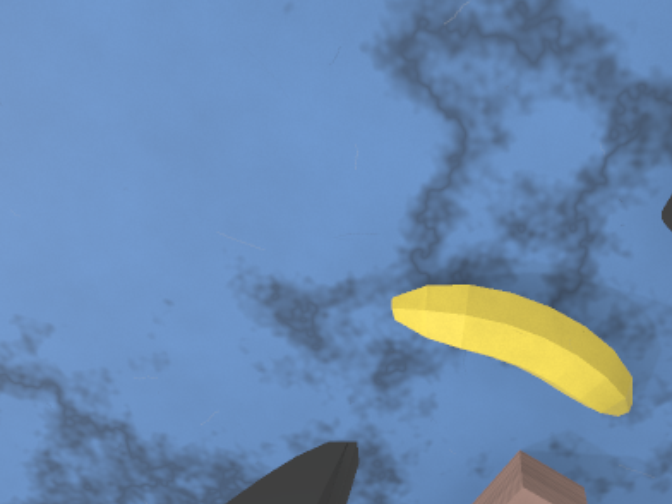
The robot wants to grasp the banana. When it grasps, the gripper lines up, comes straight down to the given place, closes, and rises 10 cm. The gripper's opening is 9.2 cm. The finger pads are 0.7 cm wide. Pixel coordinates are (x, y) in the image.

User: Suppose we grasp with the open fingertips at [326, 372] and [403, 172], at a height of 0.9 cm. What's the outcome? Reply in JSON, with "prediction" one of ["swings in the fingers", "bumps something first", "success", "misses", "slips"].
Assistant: {"prediction": "misses"}
